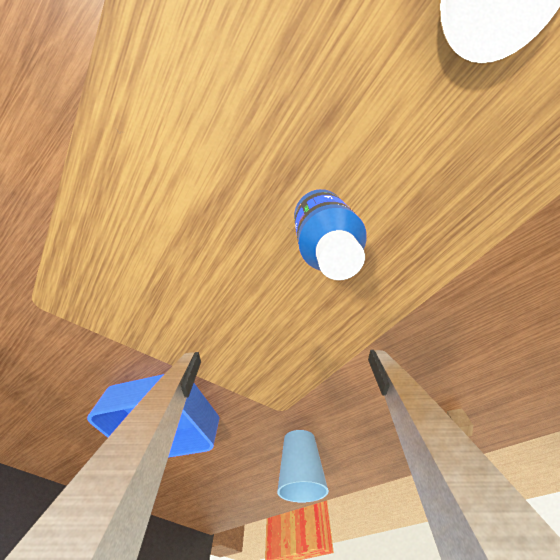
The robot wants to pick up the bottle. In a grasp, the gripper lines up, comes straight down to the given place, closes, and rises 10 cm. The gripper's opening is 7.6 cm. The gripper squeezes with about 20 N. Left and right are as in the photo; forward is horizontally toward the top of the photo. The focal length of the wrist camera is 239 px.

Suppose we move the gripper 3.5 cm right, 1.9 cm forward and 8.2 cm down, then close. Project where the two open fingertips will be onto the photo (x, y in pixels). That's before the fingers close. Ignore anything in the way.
(278, 247) and (386, 245)

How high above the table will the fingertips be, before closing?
7.8 cm

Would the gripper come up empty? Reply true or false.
false

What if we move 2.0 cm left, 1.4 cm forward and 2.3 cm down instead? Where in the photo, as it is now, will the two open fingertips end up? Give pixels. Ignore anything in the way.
(169, 301) and (320, 299)

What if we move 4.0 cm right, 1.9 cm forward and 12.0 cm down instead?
(285, 229) and (375, 227)

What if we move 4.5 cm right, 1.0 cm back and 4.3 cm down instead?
(293, 315) and (415, 313)

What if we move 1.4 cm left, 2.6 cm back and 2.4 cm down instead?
(195, 355) and (323, 353)

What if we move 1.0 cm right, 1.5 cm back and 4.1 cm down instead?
(238, 322) and (358, 320)

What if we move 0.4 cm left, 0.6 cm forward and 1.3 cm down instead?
(198, 327) and (354, 325)

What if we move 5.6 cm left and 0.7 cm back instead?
(82, 366) and (244, 364)
